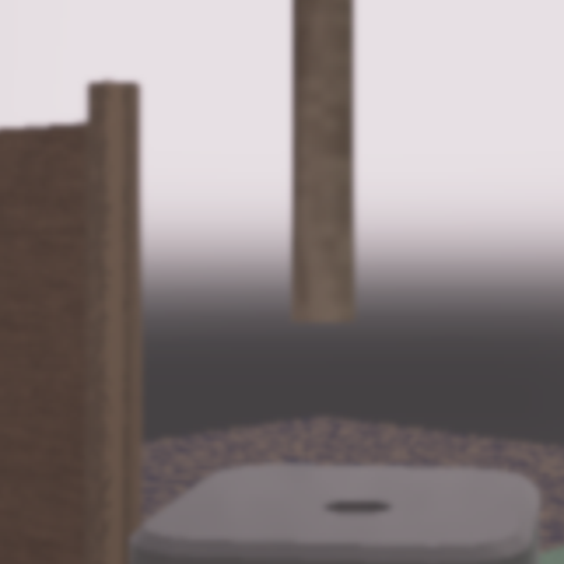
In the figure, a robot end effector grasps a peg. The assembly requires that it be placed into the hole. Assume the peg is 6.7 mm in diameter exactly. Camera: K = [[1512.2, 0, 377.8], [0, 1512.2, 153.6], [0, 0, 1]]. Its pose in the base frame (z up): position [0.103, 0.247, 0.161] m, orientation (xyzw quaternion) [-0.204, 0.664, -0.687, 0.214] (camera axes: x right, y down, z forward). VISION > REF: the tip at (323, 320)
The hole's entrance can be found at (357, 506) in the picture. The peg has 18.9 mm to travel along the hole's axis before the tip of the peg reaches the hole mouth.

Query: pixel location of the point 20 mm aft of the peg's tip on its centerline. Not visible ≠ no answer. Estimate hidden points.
(323, 128)

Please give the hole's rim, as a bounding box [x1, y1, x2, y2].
[323, 500, 391, 513]

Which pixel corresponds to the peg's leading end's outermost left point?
(291, 321)

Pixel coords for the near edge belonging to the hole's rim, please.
(358, 513)

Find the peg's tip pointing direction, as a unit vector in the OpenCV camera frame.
[0.00, 1.00, -0.07]

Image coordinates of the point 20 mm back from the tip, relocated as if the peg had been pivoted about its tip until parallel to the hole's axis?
(323, 128)

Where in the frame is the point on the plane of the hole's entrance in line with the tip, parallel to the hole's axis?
(324, 504)

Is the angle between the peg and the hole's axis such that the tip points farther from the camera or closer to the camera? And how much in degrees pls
2° closer

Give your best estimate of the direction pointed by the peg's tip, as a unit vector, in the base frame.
[-0.02, 0.03, -1.00]

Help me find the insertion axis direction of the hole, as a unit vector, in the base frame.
[0.00, 0.00, -1.00]

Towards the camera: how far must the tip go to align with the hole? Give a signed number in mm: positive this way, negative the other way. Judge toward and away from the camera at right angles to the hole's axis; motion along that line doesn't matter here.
1.4

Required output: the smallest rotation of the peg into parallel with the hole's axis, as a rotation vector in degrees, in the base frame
[-1, -1, 0]

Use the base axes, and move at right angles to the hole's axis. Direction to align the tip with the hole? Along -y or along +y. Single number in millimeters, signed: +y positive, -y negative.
-0.9

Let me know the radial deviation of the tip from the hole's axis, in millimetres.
3.7
